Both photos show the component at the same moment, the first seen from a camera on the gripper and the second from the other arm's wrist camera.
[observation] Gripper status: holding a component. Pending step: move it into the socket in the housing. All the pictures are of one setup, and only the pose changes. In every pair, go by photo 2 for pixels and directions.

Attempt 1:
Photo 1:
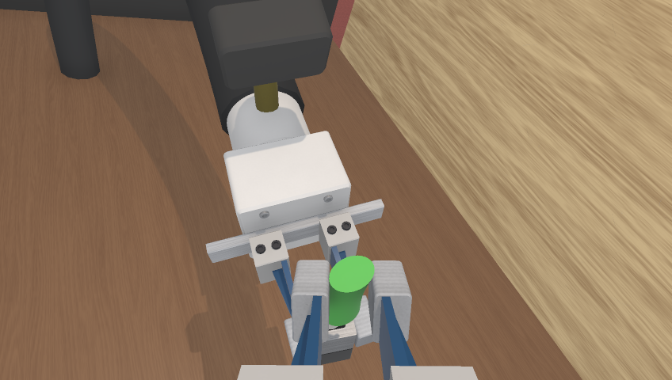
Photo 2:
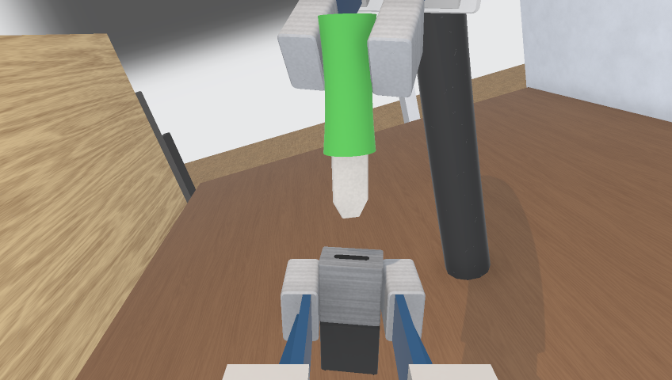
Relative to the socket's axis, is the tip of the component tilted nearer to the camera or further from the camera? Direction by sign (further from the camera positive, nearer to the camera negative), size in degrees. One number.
-3
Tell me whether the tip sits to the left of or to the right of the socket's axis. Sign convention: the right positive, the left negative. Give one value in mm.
-0.3
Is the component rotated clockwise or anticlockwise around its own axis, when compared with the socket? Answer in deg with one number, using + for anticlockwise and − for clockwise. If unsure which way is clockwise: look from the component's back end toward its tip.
19
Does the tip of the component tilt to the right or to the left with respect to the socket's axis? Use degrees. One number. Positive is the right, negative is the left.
2
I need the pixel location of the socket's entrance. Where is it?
(351, 257)

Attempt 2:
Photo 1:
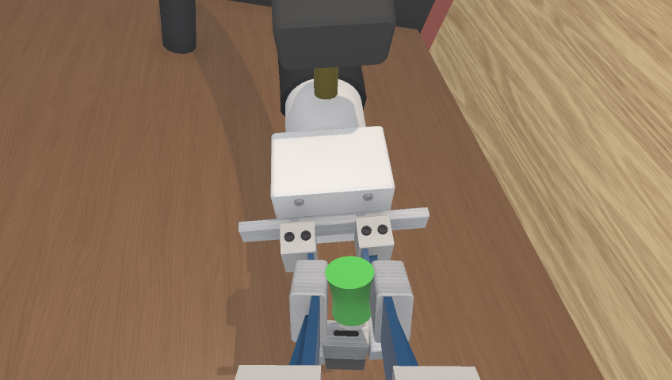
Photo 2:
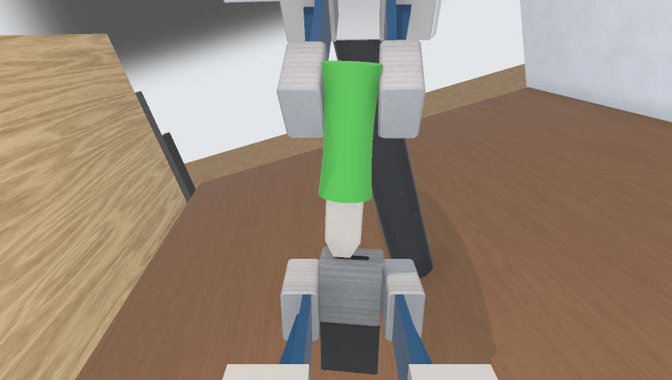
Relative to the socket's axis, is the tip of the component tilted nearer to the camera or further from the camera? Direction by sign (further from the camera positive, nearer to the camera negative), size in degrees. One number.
0
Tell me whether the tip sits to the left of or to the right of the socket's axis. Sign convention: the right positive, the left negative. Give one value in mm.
-2.9
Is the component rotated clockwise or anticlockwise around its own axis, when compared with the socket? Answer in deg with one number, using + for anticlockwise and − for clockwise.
2
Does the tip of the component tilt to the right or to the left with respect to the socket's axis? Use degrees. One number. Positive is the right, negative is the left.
-3
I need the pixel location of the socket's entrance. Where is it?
(351, 257)

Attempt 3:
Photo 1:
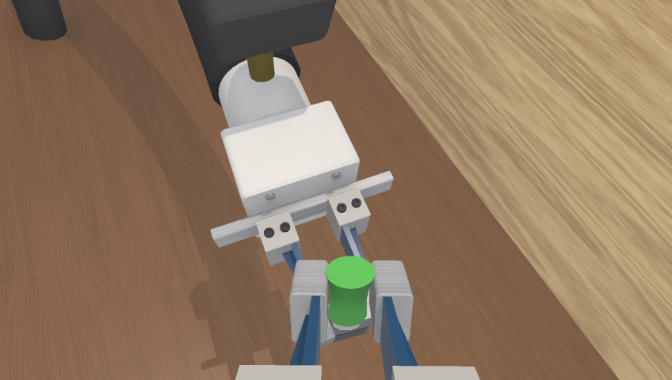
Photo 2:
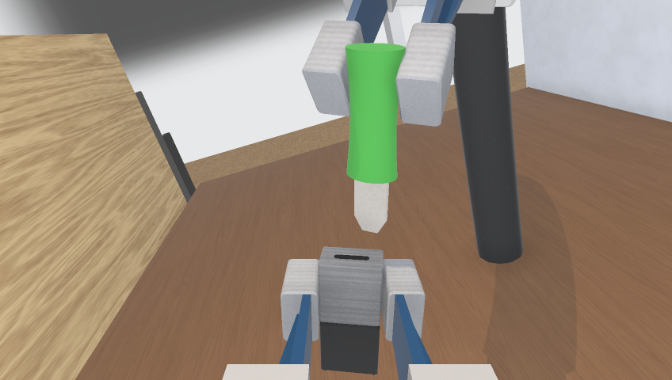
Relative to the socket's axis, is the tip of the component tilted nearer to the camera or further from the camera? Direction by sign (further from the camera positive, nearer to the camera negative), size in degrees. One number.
7
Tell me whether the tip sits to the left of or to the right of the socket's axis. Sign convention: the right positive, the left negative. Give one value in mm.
5.5
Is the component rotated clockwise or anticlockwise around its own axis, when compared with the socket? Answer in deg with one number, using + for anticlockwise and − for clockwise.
-15
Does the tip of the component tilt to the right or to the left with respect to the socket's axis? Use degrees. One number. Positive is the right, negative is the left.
0
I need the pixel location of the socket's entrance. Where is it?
(351, 257)

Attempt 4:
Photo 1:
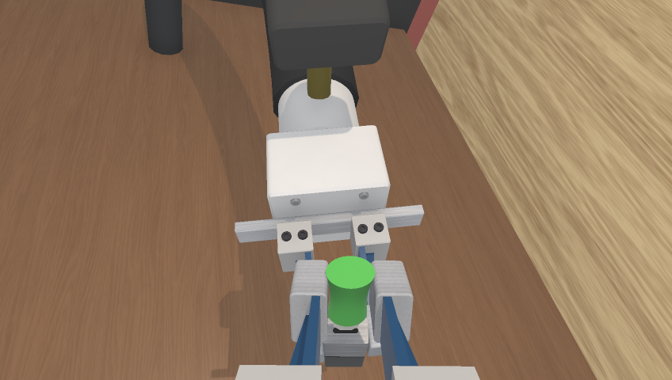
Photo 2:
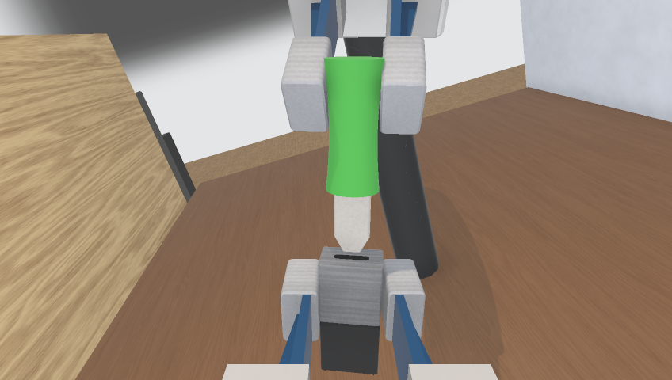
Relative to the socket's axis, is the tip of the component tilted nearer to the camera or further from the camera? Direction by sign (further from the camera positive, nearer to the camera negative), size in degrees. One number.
0
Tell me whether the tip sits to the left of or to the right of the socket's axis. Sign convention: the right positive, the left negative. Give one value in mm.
0.0
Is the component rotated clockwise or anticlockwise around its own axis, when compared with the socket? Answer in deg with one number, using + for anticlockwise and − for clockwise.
0
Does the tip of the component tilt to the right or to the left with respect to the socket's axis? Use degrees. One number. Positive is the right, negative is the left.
0
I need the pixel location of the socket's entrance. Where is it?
(351, 257)

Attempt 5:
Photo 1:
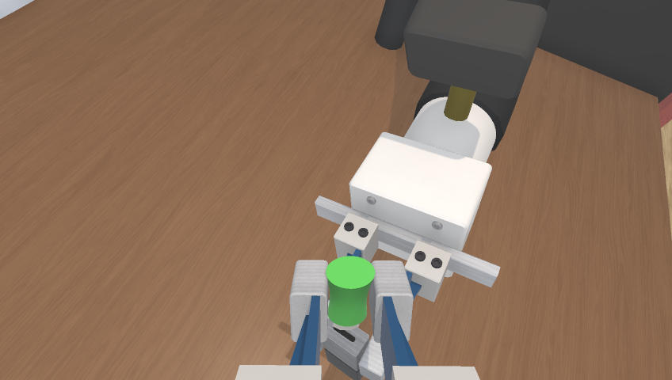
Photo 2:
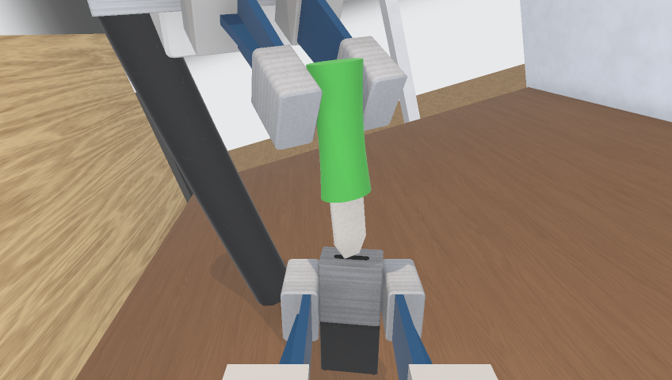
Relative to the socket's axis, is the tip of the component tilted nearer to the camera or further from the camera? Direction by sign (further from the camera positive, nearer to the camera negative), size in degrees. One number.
0
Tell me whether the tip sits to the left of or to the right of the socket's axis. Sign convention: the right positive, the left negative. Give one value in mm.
0.0
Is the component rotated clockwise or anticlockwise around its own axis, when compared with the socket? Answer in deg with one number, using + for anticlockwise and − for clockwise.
36
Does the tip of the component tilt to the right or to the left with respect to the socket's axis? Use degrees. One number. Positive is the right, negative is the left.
5
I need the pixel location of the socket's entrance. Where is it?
(351, 257)

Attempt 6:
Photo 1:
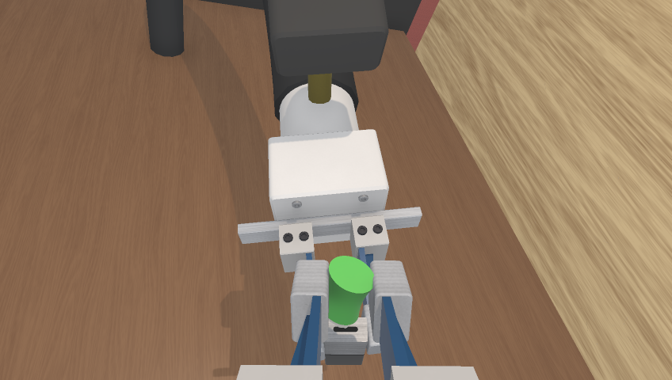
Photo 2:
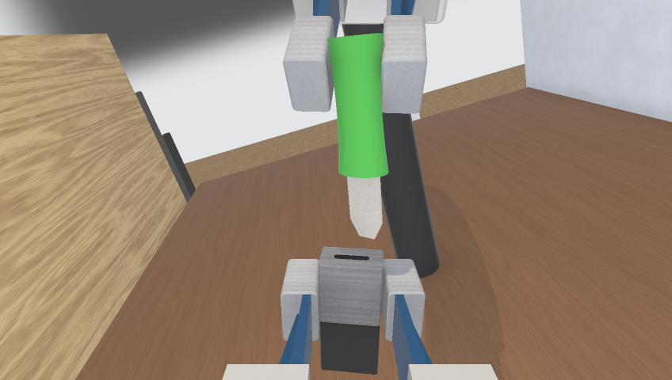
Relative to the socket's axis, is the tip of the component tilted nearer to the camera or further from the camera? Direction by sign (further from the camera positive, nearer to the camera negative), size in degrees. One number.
-3
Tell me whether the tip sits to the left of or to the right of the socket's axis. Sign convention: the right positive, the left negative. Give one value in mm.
4.5
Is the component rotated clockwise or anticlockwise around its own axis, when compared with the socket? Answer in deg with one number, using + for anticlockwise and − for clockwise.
-28
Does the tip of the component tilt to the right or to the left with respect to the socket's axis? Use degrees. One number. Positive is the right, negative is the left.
5
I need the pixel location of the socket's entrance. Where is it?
(351, 257)
